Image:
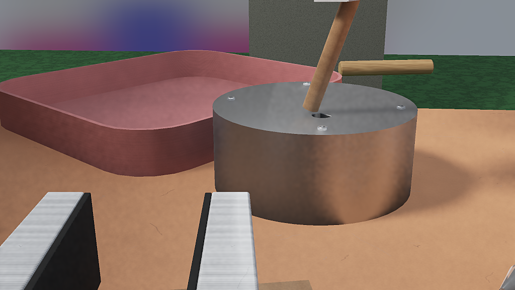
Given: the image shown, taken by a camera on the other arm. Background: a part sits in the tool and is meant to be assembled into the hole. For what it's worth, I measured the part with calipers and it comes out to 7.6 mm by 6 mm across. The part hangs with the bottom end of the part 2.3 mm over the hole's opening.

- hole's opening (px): [321, 115]
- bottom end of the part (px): [310, 108]
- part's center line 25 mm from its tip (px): [328, 58]
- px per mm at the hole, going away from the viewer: 0.6
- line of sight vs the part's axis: 70°
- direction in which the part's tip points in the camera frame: [-0.29, 0.85, 0.43]
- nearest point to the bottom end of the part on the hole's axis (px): [321, 110]
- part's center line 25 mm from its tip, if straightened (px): [311, 54]
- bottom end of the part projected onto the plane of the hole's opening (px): [310, 112]
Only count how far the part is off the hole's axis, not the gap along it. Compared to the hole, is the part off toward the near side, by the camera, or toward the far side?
Toward the far side, 3.5 mm.
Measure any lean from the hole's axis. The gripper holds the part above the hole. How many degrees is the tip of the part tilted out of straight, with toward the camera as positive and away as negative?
-6°
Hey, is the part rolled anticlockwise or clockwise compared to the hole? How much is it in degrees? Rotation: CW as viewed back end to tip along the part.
Can't tell exactly from this view: probably between 22° clockwise and 7° anticlockwise. A closer look or another angle would help.
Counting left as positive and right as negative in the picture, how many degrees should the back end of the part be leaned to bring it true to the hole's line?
18°
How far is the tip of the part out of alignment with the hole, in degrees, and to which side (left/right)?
18 degrees, left
